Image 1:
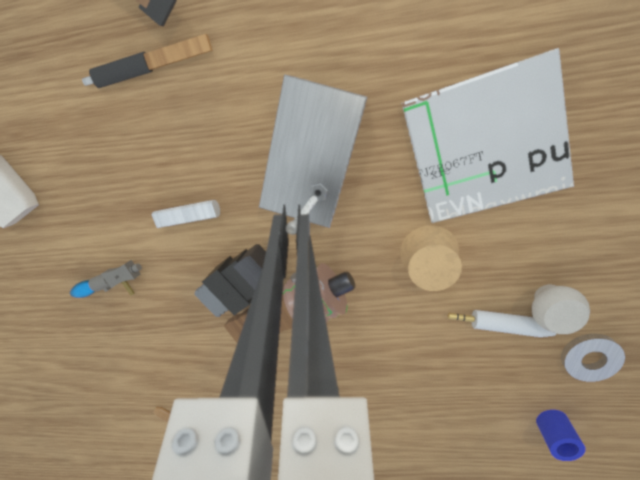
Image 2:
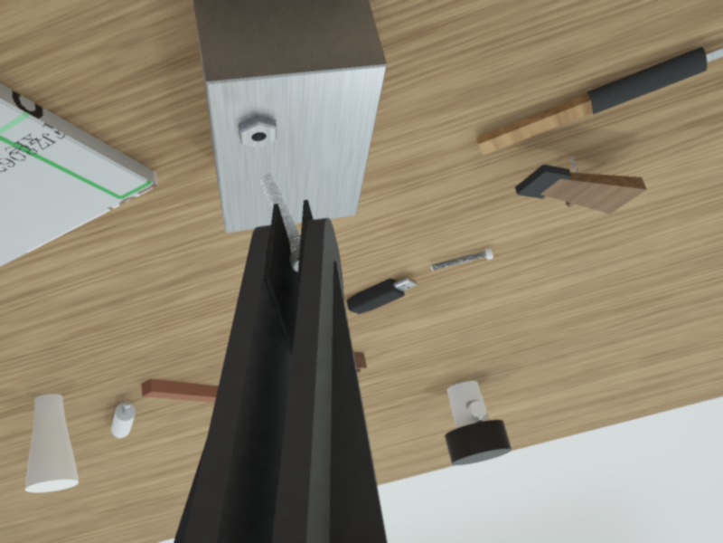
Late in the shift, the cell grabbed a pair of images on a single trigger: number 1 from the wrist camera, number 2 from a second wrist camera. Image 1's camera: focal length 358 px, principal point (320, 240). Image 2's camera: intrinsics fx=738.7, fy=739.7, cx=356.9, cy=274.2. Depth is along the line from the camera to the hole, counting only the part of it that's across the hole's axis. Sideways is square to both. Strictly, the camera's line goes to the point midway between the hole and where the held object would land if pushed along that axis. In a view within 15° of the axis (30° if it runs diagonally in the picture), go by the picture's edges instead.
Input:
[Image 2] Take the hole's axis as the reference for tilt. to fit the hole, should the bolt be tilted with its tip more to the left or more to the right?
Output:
right
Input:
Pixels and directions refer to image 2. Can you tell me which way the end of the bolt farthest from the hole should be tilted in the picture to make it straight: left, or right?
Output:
Left
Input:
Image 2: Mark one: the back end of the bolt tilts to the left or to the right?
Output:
right
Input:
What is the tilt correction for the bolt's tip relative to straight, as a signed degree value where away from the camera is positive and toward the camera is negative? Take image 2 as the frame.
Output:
-15°
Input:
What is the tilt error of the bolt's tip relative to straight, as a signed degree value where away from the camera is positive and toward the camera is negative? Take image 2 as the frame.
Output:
+15°
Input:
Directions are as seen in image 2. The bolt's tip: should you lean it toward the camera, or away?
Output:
toward
